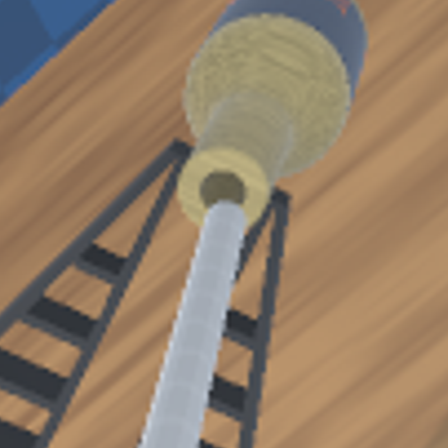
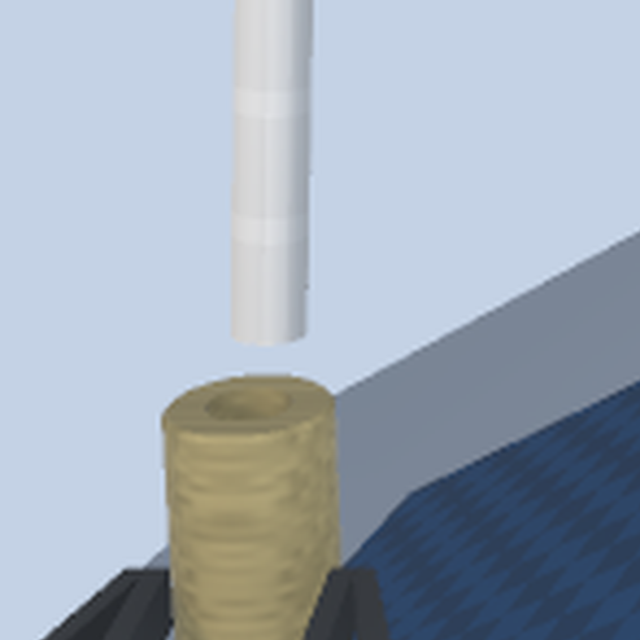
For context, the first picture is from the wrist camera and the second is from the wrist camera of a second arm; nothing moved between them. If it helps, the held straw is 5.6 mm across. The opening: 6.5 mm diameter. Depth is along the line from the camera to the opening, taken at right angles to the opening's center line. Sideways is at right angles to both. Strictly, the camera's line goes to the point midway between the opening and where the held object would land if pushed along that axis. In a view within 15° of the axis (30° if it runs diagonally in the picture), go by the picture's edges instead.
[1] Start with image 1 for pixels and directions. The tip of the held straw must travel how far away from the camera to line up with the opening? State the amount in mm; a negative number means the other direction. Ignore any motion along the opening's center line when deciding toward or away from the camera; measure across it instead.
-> -1
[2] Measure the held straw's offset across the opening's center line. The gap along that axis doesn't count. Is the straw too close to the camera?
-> No.
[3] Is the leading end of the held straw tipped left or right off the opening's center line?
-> Left
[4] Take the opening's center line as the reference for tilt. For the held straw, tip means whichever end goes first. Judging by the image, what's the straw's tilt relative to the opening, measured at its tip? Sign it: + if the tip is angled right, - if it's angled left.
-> -3°
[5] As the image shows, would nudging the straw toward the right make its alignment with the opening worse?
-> Yes
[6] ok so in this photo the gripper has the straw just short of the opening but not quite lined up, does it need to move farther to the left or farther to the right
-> farther to the left
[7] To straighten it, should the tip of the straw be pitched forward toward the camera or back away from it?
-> The tip should be pitched forward toward the camera.
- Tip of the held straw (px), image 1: [225, 220]
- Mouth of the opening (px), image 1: [222, 191]
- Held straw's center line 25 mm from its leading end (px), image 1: [210, 282]
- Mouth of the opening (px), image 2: [249, 404]
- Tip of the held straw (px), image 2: [268, 333]
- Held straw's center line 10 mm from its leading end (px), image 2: [270, 201]
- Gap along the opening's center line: 6 mm
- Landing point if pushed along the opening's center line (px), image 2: [272, 411]
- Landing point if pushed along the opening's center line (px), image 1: [232, 206]
